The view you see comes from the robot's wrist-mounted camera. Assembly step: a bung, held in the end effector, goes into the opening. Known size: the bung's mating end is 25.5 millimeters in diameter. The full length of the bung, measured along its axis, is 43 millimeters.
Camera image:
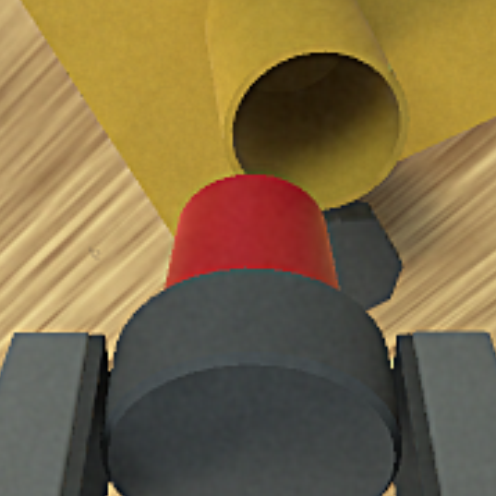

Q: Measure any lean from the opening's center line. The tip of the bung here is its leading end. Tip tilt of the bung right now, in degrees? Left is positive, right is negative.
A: -7°

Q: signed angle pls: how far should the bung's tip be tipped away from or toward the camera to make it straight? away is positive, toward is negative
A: +4°

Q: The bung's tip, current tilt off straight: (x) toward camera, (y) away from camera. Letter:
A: x

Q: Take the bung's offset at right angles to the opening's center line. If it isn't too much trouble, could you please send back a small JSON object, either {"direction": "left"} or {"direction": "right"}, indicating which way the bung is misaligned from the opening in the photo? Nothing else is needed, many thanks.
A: {"direction": "left"}

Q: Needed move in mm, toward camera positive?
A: 8.5 mm

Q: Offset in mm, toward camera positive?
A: -8.5 mm

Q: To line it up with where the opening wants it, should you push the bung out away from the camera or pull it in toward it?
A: Pull in
